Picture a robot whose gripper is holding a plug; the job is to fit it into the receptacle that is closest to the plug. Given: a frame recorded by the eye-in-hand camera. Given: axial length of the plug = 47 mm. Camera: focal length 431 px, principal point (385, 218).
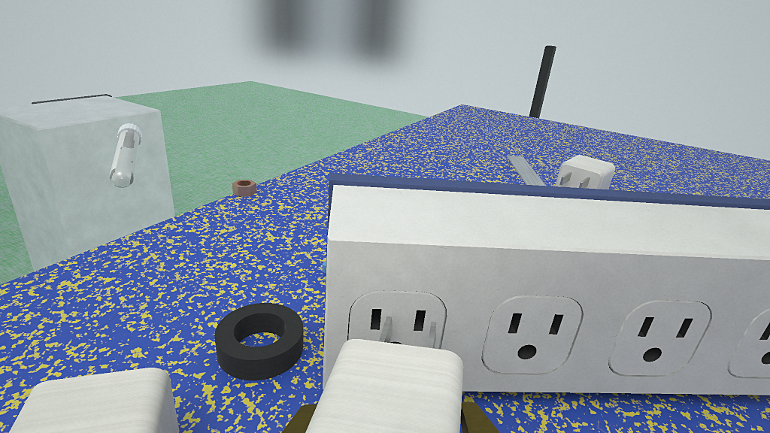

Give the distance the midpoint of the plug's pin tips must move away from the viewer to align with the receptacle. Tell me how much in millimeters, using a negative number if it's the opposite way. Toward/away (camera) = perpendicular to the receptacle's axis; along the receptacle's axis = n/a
-1.7

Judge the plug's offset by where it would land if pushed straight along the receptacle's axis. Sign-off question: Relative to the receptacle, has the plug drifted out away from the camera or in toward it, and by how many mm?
Out away from the camera, 1.7 mm

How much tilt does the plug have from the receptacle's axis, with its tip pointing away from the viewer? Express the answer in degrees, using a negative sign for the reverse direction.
3

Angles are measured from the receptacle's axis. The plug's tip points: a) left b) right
b

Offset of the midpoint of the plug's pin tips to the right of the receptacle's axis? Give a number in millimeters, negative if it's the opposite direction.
4.1

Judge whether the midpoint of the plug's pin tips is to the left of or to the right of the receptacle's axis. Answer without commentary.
Right

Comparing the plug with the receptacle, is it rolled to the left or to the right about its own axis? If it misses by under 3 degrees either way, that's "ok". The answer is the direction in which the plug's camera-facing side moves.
Left
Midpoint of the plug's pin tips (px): (411, 341)
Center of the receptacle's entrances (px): (396, 334)
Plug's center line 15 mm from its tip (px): (402, 379)
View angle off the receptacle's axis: 41 degrees
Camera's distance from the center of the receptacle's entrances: 13.1 cm
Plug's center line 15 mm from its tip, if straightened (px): (418, 381)
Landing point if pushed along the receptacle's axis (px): (410, 336)
